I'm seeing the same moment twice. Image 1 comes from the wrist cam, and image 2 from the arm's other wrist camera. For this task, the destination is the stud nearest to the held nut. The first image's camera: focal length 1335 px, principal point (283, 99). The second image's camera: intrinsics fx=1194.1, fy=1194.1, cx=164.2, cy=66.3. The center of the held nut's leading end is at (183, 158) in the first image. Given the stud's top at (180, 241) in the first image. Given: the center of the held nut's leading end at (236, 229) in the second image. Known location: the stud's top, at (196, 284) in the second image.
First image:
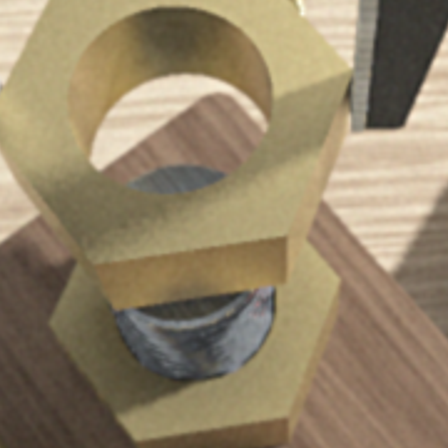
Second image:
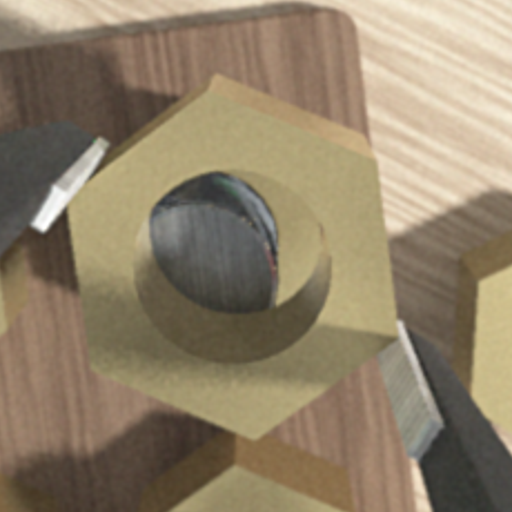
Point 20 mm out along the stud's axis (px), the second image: (189, 324)
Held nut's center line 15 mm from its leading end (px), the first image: (173, 114)
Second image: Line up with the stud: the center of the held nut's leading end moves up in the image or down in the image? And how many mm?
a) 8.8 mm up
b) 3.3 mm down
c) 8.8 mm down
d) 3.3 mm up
c
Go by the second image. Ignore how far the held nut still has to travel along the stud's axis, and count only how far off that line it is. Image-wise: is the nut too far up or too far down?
Too far up
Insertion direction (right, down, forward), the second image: [0.08, -0.07, 0.99]
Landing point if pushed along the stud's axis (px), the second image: (236, 224)
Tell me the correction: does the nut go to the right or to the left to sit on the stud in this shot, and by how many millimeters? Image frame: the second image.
To the left, 5.6 millimeters
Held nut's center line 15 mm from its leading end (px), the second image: (232, 256)
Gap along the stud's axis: 3.4 mm
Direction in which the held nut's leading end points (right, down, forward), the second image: [0.09, -0.10, 0.99]
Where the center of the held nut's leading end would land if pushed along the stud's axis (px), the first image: (185, 168)
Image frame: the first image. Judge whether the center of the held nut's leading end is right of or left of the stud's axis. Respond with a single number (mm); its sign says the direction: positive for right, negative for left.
2.7
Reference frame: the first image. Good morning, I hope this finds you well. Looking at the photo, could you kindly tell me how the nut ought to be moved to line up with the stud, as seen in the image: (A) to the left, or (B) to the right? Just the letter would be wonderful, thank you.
A
